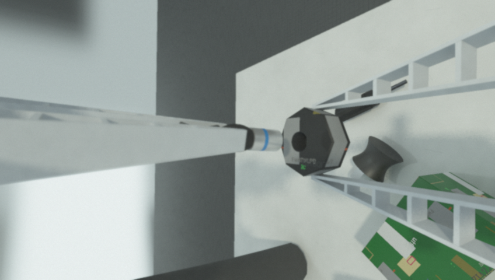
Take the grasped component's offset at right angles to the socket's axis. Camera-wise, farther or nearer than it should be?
Nearer
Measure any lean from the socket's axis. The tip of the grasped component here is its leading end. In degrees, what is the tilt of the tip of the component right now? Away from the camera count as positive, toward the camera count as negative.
-9°
